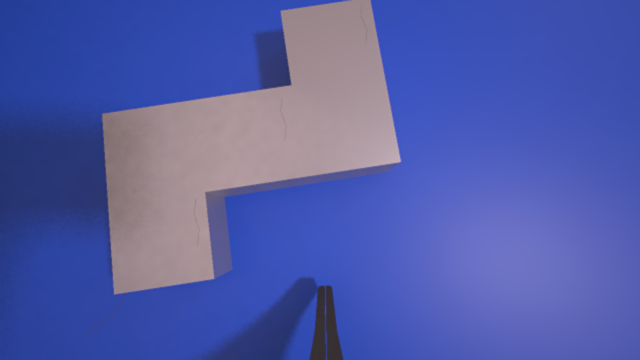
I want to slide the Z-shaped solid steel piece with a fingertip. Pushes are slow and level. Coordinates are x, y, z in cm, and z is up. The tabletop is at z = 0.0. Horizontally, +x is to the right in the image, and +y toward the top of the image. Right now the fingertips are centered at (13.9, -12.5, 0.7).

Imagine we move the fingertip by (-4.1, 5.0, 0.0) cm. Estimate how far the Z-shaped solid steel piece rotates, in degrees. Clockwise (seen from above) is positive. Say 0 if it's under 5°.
25

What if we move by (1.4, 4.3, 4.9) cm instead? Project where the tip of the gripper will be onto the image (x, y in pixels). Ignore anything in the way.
(412, 81)
